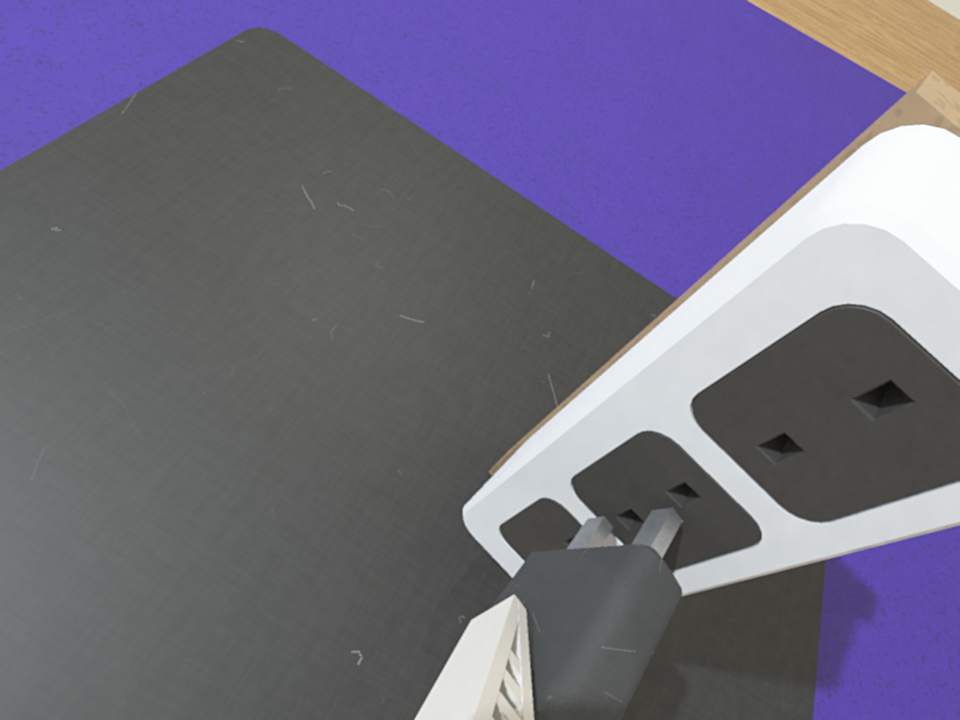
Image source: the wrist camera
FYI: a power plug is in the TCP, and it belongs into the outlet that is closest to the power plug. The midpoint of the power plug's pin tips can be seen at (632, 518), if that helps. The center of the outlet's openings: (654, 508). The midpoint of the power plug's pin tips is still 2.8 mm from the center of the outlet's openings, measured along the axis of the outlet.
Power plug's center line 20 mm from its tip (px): (595, 577)
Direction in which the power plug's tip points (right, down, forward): [0.58, -0.52, 0.62]
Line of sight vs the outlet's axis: 54°
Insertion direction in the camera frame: [0.62, -0.52, 0.58]
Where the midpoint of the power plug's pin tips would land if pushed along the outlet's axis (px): (637, 510)
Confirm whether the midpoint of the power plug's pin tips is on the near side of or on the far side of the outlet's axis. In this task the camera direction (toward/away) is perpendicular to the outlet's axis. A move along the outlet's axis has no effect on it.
Far side
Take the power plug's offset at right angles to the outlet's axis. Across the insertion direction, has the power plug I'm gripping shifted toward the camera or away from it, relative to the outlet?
It has shifted away from the camera.
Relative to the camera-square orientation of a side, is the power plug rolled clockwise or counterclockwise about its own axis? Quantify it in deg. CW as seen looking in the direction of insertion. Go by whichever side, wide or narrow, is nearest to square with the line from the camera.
Clockwise, 34°
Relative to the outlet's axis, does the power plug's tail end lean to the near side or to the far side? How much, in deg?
Near side, 2°
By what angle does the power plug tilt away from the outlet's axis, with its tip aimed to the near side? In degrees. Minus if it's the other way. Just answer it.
-2
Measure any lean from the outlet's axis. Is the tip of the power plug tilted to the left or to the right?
The tip is tilted to the left.
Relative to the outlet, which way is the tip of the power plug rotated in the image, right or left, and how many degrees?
Left, 2 degrees
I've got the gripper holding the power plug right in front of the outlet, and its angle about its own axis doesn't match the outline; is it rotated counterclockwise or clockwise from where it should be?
It's rotated 16° clockwise from where it should be.
